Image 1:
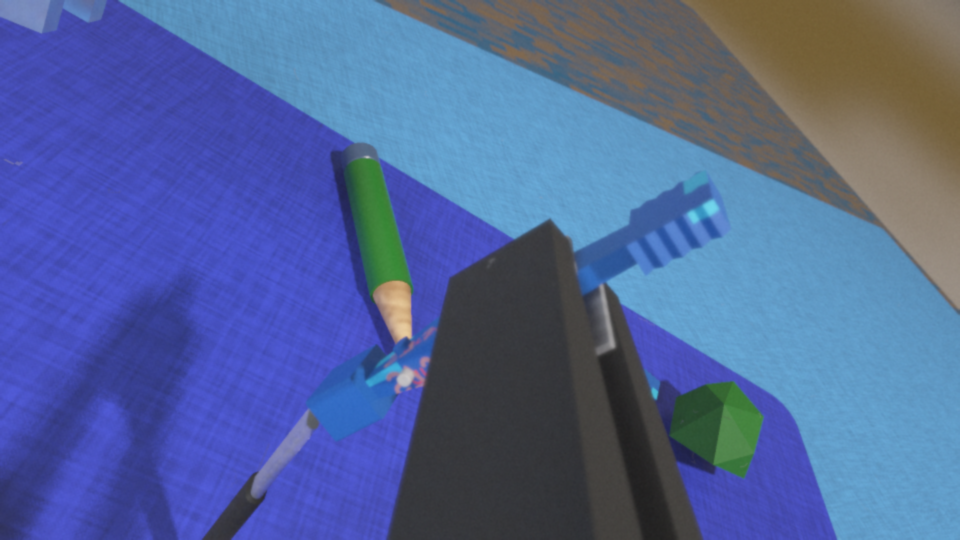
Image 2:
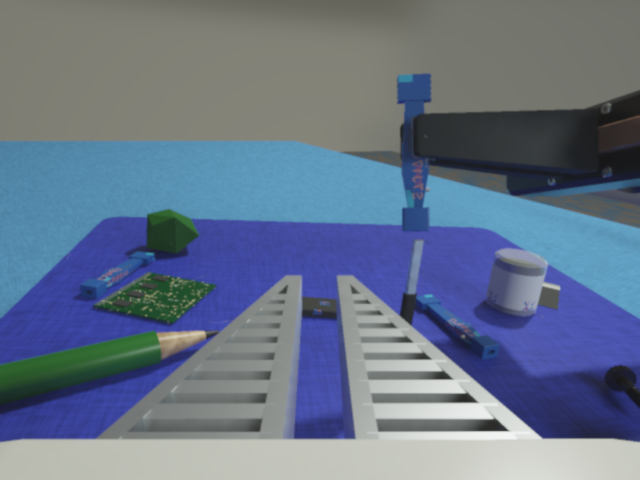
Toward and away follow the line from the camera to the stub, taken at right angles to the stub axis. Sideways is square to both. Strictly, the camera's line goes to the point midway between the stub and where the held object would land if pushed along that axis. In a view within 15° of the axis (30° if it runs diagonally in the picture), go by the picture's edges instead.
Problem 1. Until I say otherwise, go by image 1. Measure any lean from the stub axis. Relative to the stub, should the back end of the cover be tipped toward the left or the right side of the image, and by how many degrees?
Toward the left side, 18 degrees

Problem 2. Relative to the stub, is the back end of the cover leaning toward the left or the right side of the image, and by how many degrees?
Toward the right side, 18 degrees

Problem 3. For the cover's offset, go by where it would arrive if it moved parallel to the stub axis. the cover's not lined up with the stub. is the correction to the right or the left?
to the left

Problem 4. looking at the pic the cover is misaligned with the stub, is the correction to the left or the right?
to the left

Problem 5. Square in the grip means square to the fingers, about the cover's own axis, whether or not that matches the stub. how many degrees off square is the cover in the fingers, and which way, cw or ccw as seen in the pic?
22° cw

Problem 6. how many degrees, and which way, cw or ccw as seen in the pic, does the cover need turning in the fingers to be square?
22° ccw

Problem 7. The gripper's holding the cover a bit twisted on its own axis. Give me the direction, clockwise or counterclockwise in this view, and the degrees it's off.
Clockwise, 22°

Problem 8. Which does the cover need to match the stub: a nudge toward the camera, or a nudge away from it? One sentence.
It needs a nudge toward the camera.

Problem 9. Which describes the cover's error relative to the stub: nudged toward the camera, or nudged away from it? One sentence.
It's nudged away from the camera.

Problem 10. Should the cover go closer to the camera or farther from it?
Closer

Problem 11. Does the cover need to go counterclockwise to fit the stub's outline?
Yes
